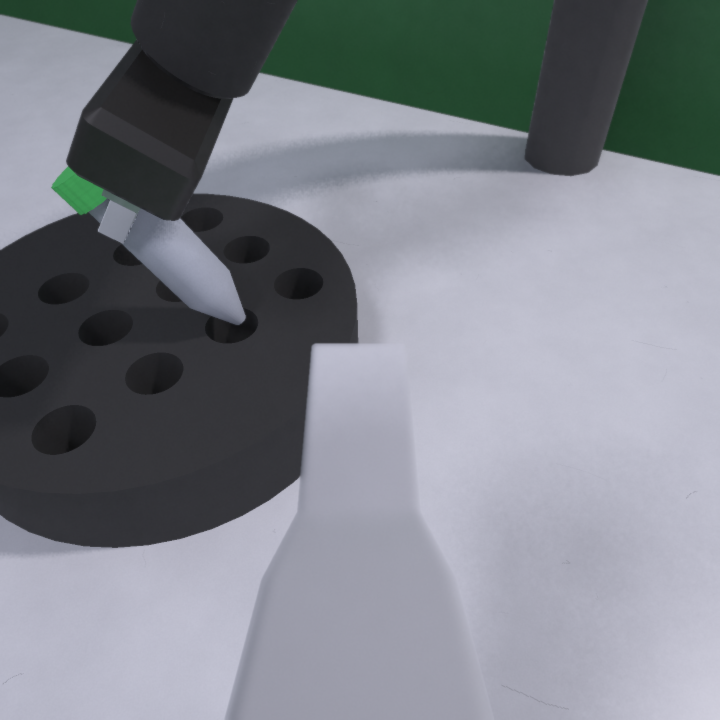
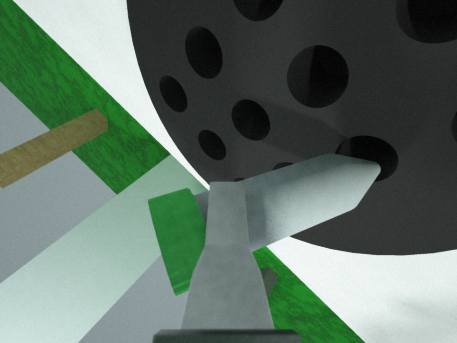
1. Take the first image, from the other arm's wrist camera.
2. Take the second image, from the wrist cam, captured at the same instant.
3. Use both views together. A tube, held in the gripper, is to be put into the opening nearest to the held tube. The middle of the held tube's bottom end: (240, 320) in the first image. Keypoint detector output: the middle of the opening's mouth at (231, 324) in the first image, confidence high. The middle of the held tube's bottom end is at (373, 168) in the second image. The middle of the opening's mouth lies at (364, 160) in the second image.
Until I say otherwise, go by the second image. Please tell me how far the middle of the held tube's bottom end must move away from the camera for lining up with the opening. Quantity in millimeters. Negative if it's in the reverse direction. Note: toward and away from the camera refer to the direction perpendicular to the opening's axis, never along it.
-1
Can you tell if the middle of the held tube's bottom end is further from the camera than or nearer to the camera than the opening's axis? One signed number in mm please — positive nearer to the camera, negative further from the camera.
-1
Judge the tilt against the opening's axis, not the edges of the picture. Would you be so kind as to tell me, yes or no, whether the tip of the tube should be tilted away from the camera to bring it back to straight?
No
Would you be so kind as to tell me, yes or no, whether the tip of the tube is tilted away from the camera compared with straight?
Yes
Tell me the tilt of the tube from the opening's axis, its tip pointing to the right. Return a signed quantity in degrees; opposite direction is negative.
30.5
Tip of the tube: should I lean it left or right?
Left.
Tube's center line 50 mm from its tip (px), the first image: (174, 253)
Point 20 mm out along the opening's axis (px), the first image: (224, 296)
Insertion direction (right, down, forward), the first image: [0.02, 0.68, 0.73]
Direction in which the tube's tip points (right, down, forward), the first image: [0.53, 0.61, 0.59]
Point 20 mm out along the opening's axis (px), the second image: (353, 183)
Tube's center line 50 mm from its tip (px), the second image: (291, 198)
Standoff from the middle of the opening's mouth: 4 mm
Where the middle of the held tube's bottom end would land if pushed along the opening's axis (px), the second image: (375, 164)
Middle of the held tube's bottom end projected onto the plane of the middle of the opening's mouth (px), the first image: (241, 324)
